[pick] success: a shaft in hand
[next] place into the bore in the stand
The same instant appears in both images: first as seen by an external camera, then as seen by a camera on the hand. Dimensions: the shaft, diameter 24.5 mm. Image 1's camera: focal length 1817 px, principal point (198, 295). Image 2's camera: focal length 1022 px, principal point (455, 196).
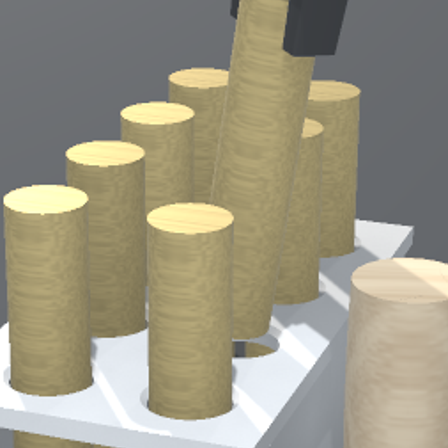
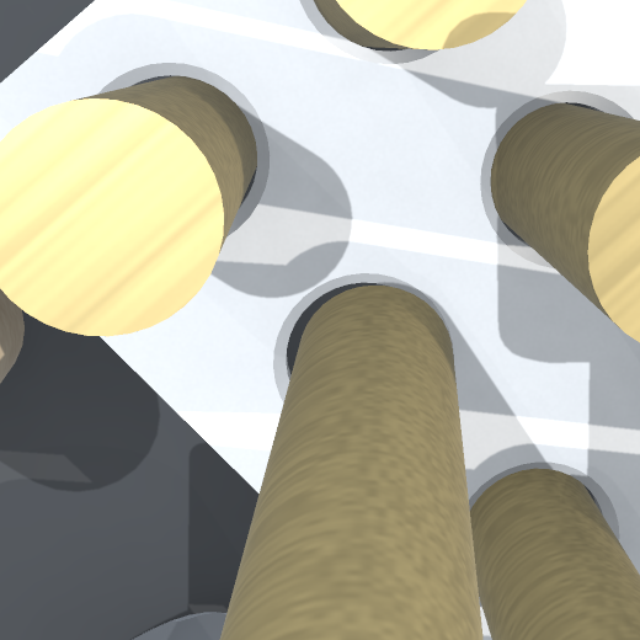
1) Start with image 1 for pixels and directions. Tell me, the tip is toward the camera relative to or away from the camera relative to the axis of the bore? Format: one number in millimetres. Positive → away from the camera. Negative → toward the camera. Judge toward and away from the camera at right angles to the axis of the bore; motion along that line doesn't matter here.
0

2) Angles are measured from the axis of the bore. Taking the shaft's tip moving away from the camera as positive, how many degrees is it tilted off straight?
2°

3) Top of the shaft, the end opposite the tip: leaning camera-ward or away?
Camera-ward

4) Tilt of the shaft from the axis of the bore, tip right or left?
left

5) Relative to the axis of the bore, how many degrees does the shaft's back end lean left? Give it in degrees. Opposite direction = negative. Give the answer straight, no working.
-8

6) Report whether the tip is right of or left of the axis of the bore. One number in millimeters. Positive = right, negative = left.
-3

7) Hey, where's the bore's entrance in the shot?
(239, 338)

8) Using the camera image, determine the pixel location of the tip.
(230, 321)

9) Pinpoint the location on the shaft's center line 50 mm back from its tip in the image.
(254, 173)

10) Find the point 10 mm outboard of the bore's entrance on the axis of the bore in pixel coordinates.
(239, 309)

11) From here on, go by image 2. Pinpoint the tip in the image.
(376, 358)

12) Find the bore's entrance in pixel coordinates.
(364, 361)

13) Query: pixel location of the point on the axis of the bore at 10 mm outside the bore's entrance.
(368, 381)

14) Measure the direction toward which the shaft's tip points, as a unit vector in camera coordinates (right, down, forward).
[-0.04, -0.25, 0.97]

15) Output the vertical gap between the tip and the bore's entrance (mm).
6 mm

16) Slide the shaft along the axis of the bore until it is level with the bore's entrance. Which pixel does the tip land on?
(373, 347)

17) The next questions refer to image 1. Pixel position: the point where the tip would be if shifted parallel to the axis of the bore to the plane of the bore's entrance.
(230, 338)

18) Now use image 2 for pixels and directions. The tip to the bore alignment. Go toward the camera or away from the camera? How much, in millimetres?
away, 2 mm
